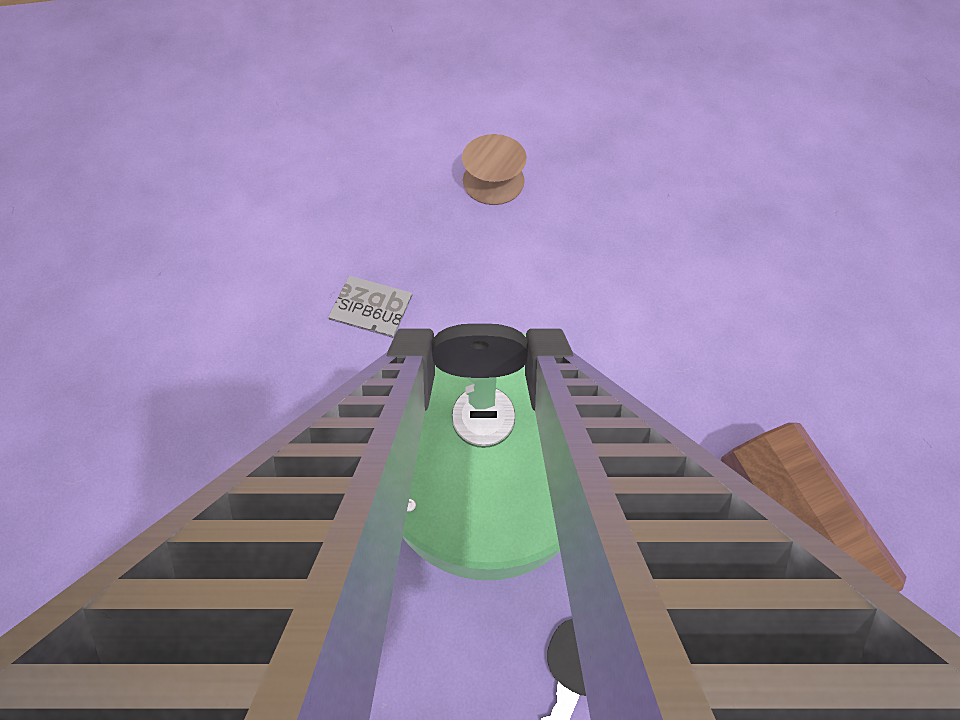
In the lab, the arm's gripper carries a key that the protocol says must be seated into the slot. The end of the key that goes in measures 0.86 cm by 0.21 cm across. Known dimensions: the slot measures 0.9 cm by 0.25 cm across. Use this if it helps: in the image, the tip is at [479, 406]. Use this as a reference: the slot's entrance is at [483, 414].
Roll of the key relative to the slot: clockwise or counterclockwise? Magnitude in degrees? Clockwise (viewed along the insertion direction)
0 deg
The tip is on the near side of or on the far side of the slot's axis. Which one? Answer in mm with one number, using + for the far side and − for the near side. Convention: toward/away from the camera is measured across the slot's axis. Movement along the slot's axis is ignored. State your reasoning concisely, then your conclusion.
Tip at [479, 406], slot at [483, 414]
Gap along the axis ≈ 20.7 mm
Pushed straight in, it lands at [479, 429]
Its miss has a component of 14.6 px to the near side
Scale that way ≈ 2.84 px/mm
Offset = 14.6 / 2.84 = 5.1 mm
Answer: -5.1
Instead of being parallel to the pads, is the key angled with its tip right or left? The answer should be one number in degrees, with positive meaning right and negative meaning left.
0
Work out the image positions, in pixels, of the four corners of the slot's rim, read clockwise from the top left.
[470, 410], [497, 411], [497, 418], [470, 418]
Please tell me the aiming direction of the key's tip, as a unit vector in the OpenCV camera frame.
[0.00, 0.44, 0.90]
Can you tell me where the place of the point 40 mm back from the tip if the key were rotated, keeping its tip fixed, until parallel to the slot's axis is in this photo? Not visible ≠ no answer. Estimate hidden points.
[479, 343]
